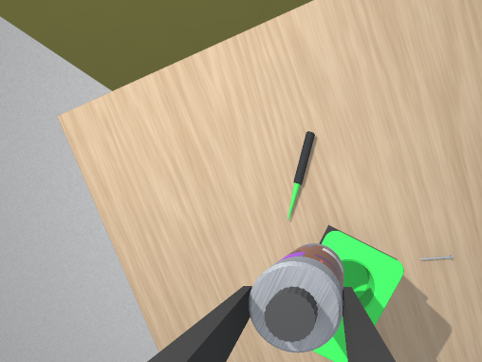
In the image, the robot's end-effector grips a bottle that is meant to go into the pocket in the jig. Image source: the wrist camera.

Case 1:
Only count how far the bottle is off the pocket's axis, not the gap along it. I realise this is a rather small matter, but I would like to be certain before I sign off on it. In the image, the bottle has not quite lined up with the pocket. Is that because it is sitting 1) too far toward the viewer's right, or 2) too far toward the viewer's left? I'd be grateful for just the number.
2
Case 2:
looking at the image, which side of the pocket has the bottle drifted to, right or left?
left
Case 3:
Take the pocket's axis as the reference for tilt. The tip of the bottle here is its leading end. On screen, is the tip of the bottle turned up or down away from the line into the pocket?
up
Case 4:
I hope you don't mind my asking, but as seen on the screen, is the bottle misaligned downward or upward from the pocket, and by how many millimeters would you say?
Upward, 19 mm
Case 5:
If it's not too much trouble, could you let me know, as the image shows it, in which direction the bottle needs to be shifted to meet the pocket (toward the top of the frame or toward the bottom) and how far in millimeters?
Toward the bottom of the frame, 19 mm
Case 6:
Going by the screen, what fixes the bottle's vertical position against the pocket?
Bring it lower
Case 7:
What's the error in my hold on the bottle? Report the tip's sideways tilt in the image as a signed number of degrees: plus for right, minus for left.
4°
